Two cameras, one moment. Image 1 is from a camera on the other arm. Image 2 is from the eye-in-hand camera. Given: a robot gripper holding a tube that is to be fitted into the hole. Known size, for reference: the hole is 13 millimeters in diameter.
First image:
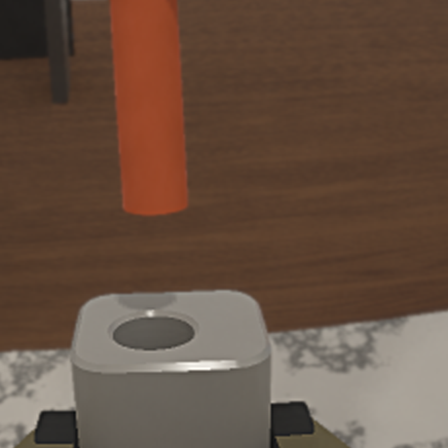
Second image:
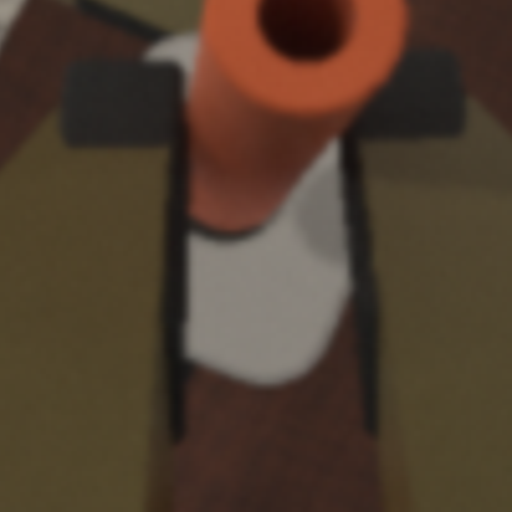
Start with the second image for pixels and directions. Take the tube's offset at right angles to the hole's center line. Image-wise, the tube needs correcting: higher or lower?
Higher
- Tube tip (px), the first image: (155, 205)
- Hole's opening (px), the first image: (153, 329)
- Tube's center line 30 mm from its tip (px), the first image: (143, 5)
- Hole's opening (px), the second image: (225, 177)
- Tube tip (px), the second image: (232, 175)
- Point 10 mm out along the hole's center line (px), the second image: (225, 168)
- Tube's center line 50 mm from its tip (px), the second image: (266, 100)
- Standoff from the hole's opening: 20.1 mm
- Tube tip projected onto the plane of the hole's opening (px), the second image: (230, 192)
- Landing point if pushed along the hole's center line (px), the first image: (160, 325)
